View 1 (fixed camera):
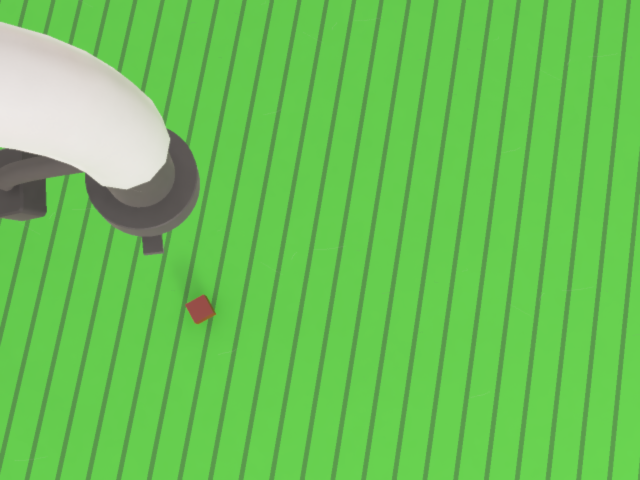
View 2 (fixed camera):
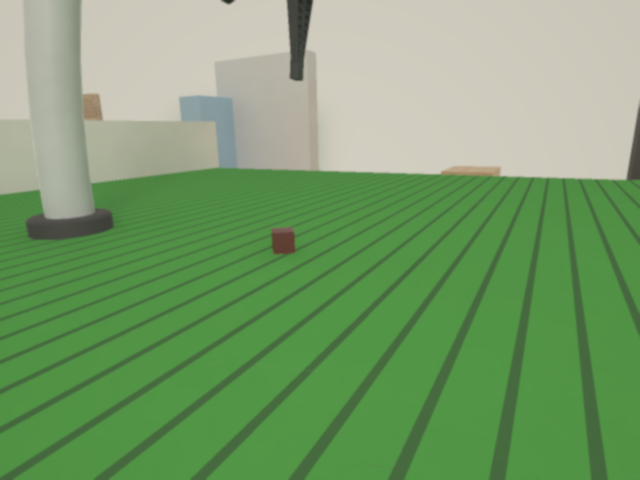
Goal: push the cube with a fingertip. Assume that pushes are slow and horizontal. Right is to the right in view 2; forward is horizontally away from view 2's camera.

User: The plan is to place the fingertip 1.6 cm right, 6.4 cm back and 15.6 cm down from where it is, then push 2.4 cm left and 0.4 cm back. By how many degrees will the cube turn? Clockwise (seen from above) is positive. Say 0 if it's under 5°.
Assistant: 23
